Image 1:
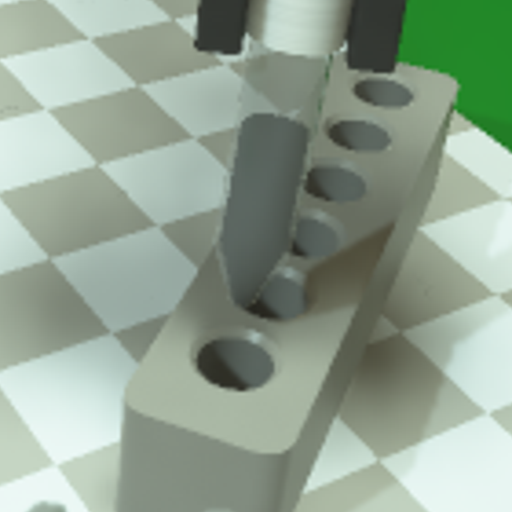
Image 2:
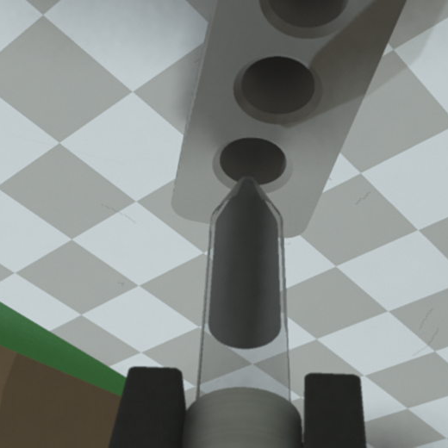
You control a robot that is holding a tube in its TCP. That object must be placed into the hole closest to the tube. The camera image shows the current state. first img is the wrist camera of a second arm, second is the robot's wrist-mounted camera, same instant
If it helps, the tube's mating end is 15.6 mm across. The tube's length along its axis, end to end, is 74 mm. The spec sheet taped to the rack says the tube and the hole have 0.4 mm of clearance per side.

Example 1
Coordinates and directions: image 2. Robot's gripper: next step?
Swing the tube's back end 2° left and 7° away from the camera, pivoting on its tip. Move the tube 0.9 mm right and 4.9 mm away from the camera. Then push it straight in.
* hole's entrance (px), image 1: [236, 357]
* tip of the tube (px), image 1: [240, 305]
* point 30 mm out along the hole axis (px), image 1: [251, 244]
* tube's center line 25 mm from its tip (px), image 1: [261, 200]
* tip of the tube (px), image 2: [247, 182]
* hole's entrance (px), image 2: [252, 166]
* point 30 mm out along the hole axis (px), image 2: [244, 266]
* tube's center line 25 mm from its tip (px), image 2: [245, 262]
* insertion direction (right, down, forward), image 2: [0.07, -0.66, 0.74]
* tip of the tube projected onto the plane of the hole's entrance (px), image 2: [249, 151]
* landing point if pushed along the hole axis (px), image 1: [235, 341]
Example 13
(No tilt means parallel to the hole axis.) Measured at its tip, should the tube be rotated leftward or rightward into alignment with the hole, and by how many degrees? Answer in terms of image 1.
Rightward, 3°
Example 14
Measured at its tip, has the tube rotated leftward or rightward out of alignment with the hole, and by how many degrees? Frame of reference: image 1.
Leftward, 3°
